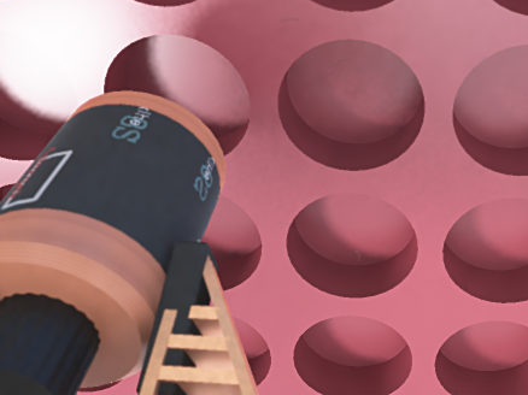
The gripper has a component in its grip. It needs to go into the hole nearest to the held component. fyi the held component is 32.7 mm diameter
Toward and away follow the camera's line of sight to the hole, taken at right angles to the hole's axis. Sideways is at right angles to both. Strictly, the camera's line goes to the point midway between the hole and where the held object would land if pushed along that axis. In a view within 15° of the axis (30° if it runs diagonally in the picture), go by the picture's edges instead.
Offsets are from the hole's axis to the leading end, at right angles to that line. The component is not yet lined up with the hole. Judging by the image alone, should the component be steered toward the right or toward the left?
Toward the left
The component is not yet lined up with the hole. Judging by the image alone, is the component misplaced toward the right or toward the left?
Toward the right
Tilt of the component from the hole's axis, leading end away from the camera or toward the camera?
toward
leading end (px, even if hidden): (149, 153)
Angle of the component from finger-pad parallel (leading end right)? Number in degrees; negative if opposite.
1
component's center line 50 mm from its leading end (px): (25, 365)
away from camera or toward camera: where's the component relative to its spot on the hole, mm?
toward camera, 1.5 mm
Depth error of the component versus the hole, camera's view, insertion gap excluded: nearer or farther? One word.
nearer
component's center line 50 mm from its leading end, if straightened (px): (25, 338)
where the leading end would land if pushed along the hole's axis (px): (184, 101)
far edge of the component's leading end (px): (120, 194)
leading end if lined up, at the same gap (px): (141, 155)
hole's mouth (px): (177, 103)
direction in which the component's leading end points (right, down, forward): [0.06, -0.55, 0.84]
